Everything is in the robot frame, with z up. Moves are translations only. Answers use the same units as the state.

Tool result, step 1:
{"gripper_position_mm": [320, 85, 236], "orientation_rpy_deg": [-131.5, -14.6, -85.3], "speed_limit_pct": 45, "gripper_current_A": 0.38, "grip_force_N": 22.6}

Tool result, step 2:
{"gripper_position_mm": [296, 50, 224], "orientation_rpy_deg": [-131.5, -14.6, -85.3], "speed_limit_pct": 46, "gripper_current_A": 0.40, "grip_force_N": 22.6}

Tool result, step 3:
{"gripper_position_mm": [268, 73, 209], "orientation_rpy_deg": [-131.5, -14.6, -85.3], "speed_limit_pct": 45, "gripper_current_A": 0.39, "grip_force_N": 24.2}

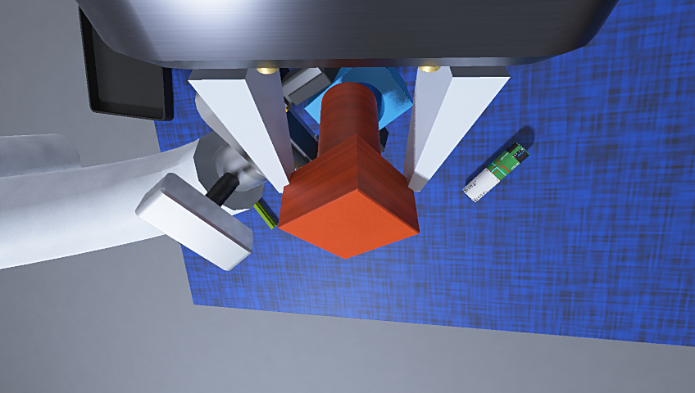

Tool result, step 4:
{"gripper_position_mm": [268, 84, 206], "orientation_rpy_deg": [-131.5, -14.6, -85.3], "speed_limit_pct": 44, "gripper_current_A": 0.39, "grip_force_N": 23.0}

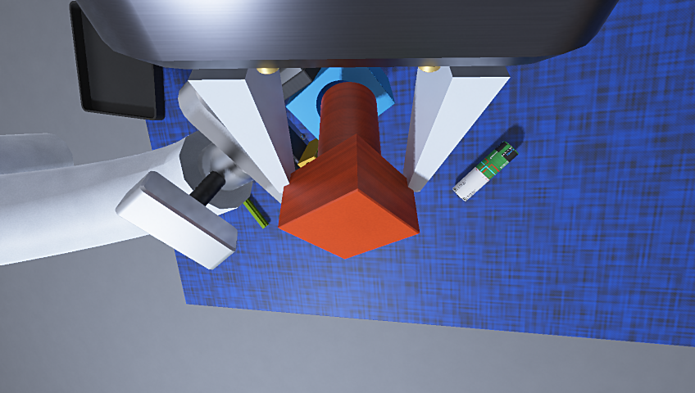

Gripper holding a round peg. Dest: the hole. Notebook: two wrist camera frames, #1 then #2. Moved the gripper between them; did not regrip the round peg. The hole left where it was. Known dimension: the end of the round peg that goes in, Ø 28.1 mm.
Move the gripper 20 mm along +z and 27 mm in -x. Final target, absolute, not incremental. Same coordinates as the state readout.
[241, 84, 226]
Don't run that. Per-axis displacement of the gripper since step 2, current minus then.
[-28, 34, -18]
